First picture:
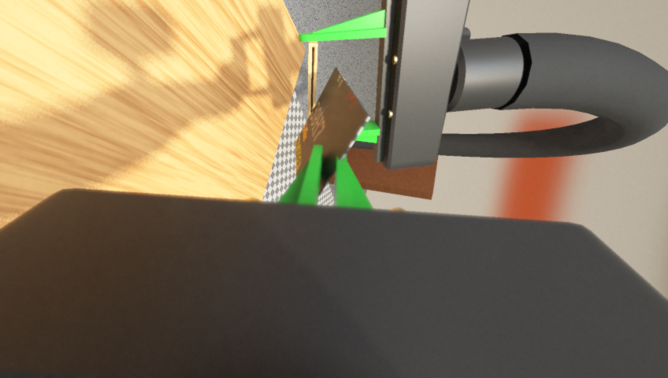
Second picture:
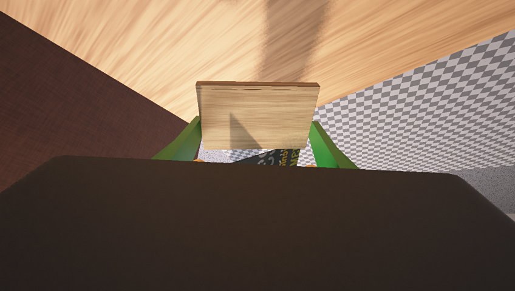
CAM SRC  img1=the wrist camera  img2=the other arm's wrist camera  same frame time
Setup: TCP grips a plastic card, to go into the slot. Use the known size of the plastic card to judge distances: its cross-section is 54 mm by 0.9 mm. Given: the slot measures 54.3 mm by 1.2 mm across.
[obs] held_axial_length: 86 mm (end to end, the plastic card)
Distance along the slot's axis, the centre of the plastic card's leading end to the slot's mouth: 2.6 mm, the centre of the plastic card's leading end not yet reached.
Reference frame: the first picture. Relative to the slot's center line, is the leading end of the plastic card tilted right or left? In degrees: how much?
3° left
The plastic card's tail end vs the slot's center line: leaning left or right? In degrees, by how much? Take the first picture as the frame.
3° right
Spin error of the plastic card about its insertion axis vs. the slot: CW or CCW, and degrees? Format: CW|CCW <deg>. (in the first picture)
CW 26
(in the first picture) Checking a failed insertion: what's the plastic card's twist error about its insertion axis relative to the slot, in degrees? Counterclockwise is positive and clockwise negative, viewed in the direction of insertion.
-26°
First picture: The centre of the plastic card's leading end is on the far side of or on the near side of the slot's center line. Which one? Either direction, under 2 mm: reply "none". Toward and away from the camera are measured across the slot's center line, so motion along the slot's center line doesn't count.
Far side
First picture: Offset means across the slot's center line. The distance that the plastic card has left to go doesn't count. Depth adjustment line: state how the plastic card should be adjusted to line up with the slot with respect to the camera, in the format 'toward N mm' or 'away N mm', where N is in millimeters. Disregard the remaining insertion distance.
toward 6.4 mm
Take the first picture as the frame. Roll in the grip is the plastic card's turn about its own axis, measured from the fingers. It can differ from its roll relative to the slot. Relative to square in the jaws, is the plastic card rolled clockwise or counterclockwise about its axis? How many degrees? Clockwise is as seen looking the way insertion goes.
26° clockwise
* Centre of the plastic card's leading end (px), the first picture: (314, 106)
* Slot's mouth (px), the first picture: (311, 95)
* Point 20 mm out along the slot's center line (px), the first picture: (311, 105)
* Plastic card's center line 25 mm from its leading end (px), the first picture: (317, 121)
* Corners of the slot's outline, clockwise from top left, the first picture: (312, 49), (314, 49), (311, 134), (309, 134)
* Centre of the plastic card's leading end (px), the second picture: (266, 152)
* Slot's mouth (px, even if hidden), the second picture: (255, 146)
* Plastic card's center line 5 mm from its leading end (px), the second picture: (265, 158)
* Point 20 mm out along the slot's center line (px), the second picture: (254, 171)
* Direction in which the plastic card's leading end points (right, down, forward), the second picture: [0.06, -0.83, -0.55]
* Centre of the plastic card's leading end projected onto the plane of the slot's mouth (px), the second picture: (266, 148)
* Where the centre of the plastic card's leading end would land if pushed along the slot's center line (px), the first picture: (314, 105)
